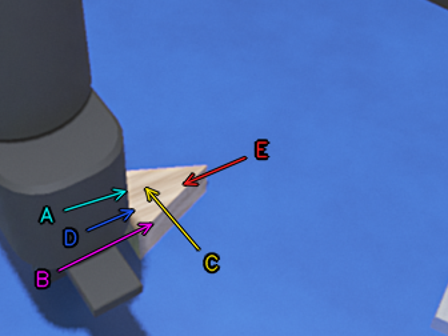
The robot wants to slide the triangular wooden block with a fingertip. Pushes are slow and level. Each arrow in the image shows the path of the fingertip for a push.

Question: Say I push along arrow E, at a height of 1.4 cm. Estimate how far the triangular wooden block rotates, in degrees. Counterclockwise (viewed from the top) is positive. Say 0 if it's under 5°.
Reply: 0
